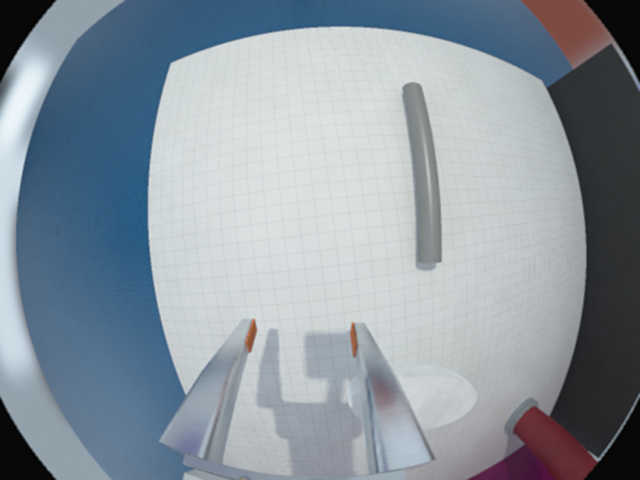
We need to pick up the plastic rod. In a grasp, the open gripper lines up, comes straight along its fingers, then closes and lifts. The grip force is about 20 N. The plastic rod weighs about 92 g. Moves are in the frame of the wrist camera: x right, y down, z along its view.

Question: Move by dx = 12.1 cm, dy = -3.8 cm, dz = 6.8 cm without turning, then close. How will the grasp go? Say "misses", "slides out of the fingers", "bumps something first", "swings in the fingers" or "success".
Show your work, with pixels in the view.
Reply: Open fingertips: (397, 260) and (451, 259)
Their height above the table: 0.7 cm
Way in: clear.
The fingers overlap it by 1.6 cm from their tips.
Width at the pads: 2.5 cm
Once gripped, the pads press on it head-on.
Weight: about 92 g
Center of mass: (425, 163)
The pads can hold that.
Answer: success

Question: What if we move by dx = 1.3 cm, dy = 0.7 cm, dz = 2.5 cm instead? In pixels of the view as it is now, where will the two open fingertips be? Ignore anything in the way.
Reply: (280, 321) and (361, 323)

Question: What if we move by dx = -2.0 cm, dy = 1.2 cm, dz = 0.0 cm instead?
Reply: (231, 337) and (320, 343)

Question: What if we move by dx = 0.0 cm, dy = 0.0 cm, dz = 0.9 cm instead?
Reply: (259, 319) and (349, 322)

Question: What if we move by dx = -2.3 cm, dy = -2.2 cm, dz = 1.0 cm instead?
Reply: (228, 288) and (316, 293)

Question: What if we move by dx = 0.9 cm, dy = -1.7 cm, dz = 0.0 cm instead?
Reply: (267, 301) and (364, 303)

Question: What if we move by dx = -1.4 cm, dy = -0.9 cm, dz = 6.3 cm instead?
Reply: (259, 291) and (326, 294)

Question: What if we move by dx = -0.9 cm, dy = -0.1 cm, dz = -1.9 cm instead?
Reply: (234, 332) and (339, 338)

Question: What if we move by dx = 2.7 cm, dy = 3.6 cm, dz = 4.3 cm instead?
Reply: (301, 344) and (372, 343)
